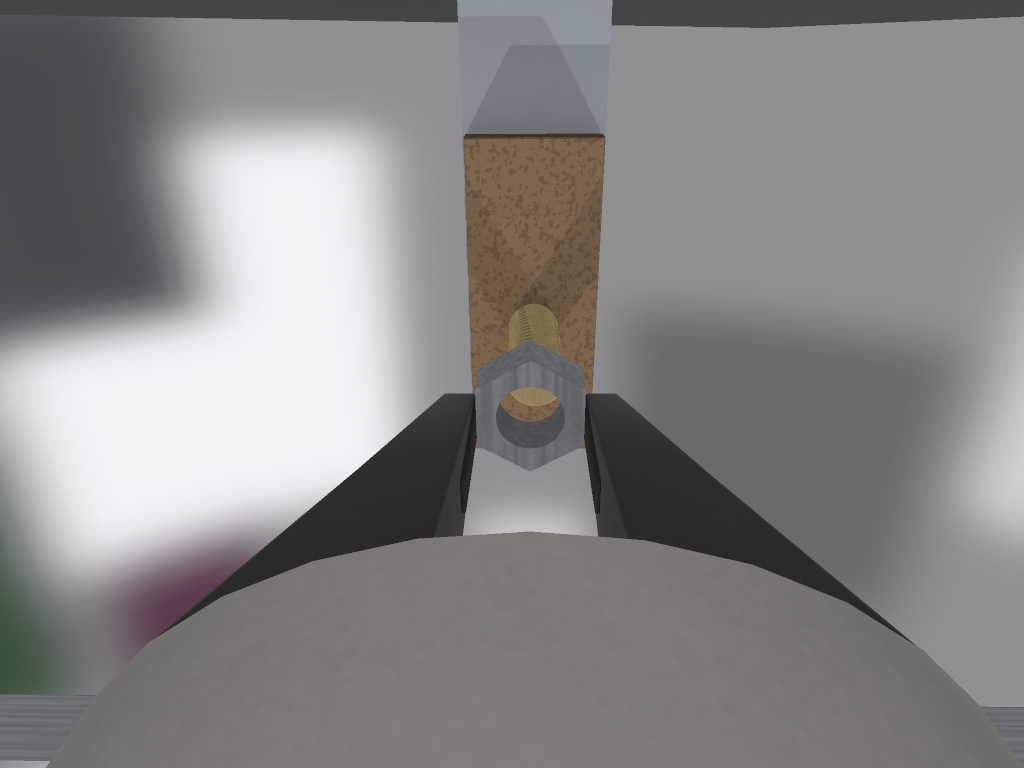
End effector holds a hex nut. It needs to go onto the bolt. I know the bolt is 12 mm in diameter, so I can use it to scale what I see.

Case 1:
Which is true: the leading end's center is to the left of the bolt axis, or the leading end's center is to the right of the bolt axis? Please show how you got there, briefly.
Leading end at [530, 393], bolt at [535, 381]
Gap along the axis ≈ 8.9 mm
Pushed straight on, it lands at [529, 373]
Its miss has a component of 5.7 px to the left
Scale that way ≈ 4.93 px/mm
Offset = 5.7 / 4.93 = 1.2 mm
Answer: Left
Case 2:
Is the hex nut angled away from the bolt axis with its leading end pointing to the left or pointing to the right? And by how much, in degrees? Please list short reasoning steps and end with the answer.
Leading end at [530, 393]
10 mm back along its center line: [530, 417]
If it were straight, that would be at [531, 418]
The difference has a component of 0.7 px to the left
At about 5.65 px/mm, that's 0.7 / 5.65 = 0.1 mm
Its rear end leans asin(0.1 / 10) = 1° that way, so its leading end points to the right
Answer: Right, 1 degree
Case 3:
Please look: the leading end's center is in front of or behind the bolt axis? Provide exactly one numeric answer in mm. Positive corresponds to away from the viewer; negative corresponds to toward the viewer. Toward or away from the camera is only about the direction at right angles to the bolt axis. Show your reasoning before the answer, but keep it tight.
Leading end at [530, 393], bolt at [535, 381]
Gap along the axis ≈ 8.9 mm
Pushed straight on, it lands at [529, 373]
Its miss has a component of 8.6 px toward the viewer
Scale that way ≈ 4.44 px/mm
Offset = 8.6 / 4.44 = 1.9 mm
Answer: -1.9
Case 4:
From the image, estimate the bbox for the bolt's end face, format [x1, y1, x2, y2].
[507, 356, 563, 406]
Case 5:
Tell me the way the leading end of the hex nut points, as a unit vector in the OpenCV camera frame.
[0.02, -0.42, 0.91]
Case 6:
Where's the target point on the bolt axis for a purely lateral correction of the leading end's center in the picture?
[536, 402]
